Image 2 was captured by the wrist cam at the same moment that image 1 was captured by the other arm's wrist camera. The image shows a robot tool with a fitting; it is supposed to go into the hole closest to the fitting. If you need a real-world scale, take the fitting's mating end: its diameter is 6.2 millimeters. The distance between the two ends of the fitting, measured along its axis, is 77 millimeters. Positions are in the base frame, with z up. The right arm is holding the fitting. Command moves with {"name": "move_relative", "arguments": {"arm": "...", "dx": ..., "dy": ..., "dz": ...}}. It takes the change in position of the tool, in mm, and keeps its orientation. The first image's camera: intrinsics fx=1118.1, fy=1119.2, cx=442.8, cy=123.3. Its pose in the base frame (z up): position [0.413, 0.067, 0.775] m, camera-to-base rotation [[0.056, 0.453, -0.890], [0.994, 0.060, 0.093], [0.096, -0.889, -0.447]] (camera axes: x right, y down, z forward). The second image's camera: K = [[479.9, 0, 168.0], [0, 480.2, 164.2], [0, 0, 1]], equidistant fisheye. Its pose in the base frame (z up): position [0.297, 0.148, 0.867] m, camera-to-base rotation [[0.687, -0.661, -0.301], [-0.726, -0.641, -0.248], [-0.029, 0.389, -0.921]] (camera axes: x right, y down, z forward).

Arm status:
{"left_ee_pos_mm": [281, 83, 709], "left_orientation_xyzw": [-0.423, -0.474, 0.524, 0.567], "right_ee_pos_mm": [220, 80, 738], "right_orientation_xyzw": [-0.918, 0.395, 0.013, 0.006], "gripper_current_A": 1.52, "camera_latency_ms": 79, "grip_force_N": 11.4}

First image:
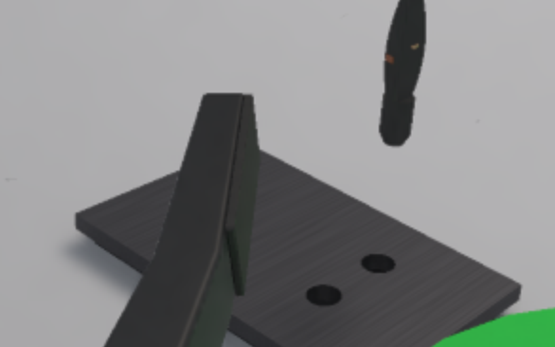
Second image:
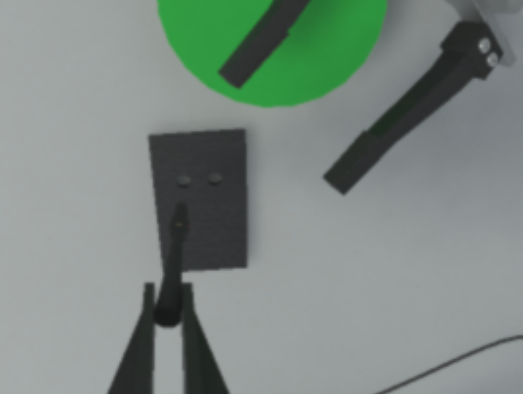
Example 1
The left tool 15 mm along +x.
{"name": "move_relative", "arguments": {"arm": "left", "dx": 15, "dy": 0, "dz": 0}}
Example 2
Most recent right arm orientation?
[-0.918, 0.395, 0.013, 0.006]
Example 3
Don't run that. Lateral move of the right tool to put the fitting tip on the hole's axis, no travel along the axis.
{"name": "move_relative", "arguments": {"arm": "right", "dx": 0, "dy": -1, "dz": 0}}
